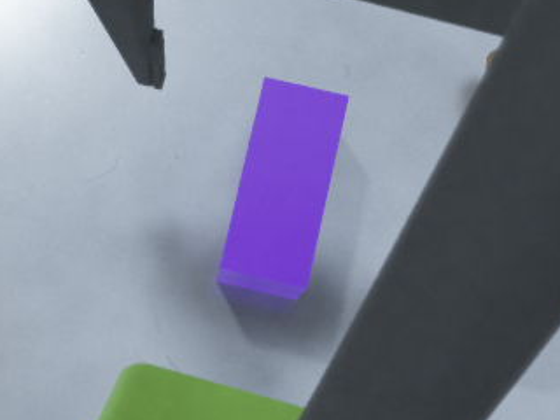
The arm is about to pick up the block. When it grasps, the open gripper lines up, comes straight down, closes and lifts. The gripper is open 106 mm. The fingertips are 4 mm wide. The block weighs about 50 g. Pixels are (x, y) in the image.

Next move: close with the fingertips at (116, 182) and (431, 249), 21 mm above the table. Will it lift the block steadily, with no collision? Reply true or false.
true
